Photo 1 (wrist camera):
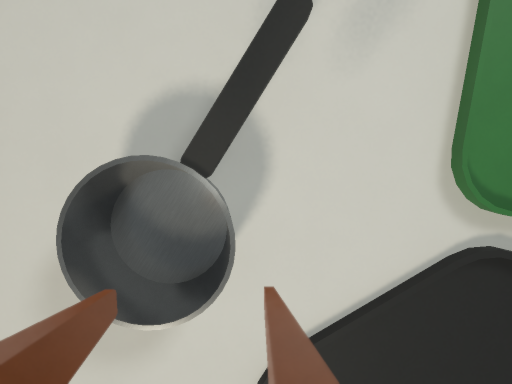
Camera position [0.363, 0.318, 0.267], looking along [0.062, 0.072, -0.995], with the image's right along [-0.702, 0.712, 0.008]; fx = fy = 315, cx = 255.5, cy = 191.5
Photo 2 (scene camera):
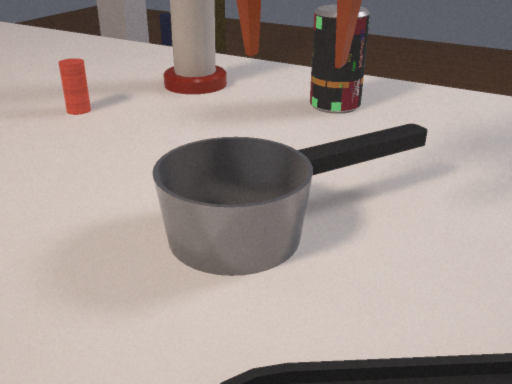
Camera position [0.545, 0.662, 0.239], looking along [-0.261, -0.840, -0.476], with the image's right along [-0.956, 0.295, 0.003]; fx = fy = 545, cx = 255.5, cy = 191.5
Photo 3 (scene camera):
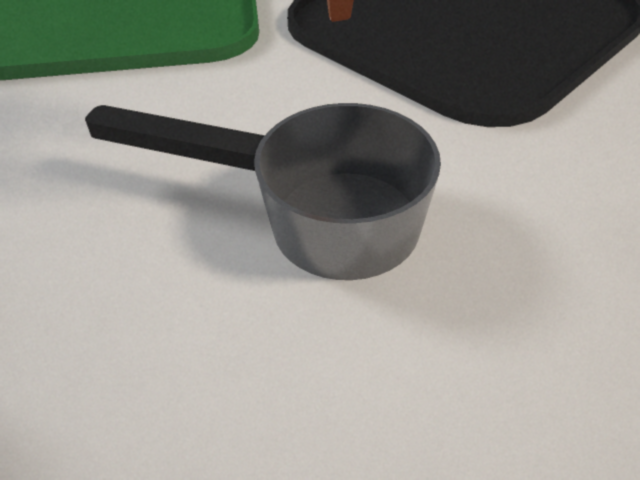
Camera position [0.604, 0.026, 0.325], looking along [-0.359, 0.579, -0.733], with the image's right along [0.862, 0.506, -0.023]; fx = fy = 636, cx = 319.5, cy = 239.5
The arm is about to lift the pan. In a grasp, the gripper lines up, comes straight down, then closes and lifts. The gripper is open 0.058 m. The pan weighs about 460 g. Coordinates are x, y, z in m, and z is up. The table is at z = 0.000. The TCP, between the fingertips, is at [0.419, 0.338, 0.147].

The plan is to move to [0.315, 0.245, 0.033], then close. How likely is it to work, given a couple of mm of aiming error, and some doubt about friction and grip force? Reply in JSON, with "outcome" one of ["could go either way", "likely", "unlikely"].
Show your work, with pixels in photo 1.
Open fingertips: [186, 41] and [267, 40]
Their height above the table: 0.033 m
Way in: a finger hits the pan at [269, 19].
Answer: {"outcome": "unlikely"}

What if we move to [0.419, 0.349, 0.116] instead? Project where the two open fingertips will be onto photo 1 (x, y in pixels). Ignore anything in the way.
[159, 287] and [276, 285]

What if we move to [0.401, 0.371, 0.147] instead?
[208, 327] and [354, 324]
